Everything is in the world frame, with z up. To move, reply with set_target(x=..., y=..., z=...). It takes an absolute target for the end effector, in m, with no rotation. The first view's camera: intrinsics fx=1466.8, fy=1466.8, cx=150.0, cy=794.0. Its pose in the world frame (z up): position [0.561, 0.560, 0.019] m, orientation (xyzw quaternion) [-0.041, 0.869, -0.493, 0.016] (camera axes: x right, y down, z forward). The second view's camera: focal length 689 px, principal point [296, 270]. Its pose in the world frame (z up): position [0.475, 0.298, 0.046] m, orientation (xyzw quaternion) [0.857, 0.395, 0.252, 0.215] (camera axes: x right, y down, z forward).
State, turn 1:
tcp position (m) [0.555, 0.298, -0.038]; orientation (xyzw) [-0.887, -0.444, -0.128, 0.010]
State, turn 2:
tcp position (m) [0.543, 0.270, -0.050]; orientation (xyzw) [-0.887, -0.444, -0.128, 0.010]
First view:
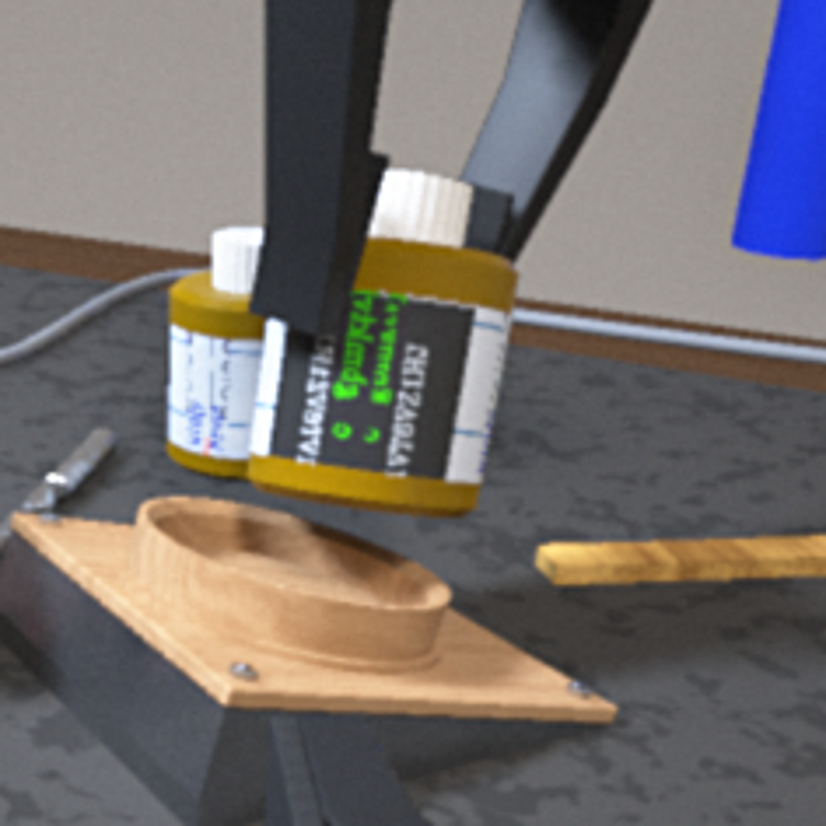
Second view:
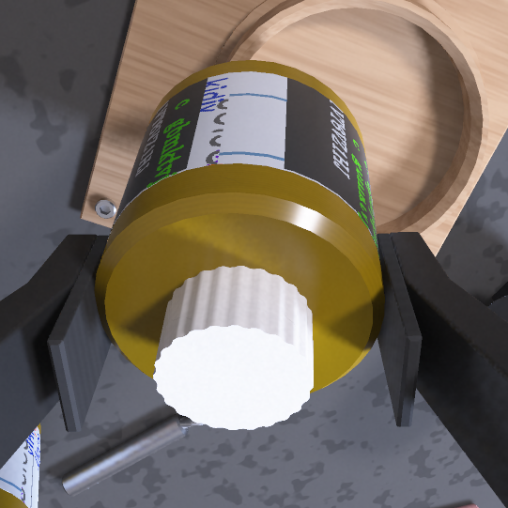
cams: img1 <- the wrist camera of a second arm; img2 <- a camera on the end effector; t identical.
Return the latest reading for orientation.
[-0.887, -0.444, -0.128, 0.010]
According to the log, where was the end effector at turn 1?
[0.555, 0.298, -0.038]
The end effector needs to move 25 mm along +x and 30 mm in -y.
set_target(x=0.568, y=0.240, z=-0.050)
